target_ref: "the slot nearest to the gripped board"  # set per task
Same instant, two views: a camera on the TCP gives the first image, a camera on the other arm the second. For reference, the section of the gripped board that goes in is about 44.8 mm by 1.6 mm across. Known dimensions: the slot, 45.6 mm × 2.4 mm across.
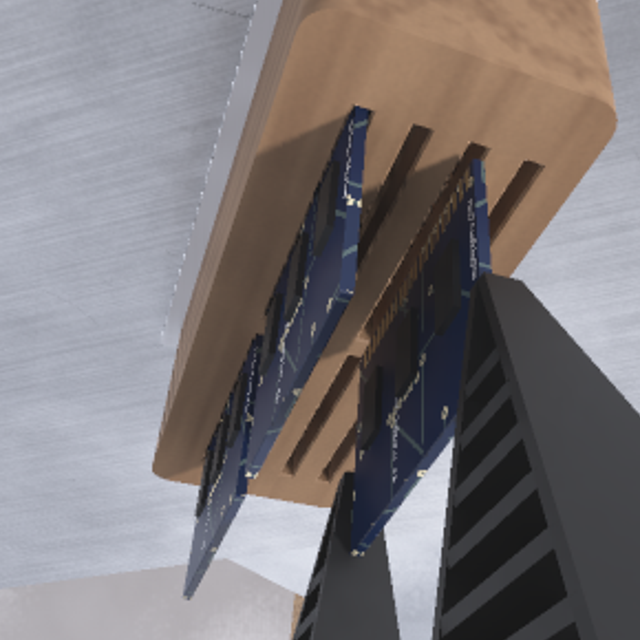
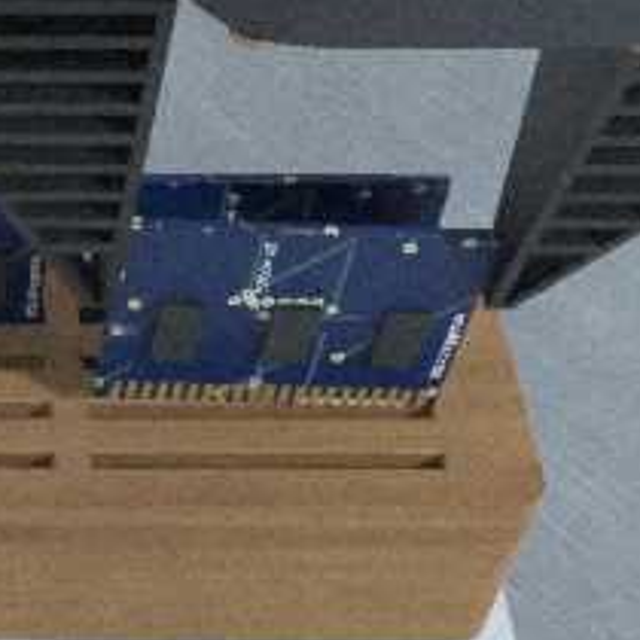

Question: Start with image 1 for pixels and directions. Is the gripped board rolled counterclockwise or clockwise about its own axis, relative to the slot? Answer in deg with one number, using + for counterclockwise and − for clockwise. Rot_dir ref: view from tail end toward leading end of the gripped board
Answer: 0
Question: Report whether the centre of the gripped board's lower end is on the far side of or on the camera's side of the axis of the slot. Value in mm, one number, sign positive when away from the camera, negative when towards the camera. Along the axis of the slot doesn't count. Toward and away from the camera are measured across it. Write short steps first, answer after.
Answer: Image 1: leading end at (415, 270), slot at (414, 256)
Image 2: leading end at (262, 398), slot at (259, 409)
Let g be the gap along the axis, d the offset away from image 1's camera, and s the offset to the right in image 1
s ≈ 0.1 mm
In image 1 it looks 2.0 mm out along the axis: 0.75 g + 0.66 d = 2.0
In image 2 it looks 1.5 mm out along the axis: 0.6 g - 0.49 d - 0.63 s = 1.5
Solving: g = 2.6 mm, d = 0.0 mm
=> 0.0
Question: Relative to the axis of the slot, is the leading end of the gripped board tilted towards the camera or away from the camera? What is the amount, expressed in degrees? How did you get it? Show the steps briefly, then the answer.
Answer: If it were straight, the gripped board would be seen about 50° from end-on
It's seen about 47° from end-on
Its tail end leans 50 - 47 = 3° towards the camera, so its leading end points away from the camera
=> Away, 3°
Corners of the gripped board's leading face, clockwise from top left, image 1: (471, 158), (483, 162), (370, 358), (361, 356)
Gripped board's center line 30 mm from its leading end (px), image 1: (414, 449)
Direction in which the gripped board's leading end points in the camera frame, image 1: [-0.01, -0.78, 0.63]
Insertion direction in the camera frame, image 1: [0.00, -0.80, 0.60]
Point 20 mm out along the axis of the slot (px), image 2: (281, 315)
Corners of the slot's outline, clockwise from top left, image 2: (86, 401), (430, 402), (433, 417), (87, 416)
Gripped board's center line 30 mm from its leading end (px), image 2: (307, 251)
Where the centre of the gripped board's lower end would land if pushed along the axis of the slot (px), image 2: (259, 410)
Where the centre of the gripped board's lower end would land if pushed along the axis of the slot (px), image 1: (415, 256)
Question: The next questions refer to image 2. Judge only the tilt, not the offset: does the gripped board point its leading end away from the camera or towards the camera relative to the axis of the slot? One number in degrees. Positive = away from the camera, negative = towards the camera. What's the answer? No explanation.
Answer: -1
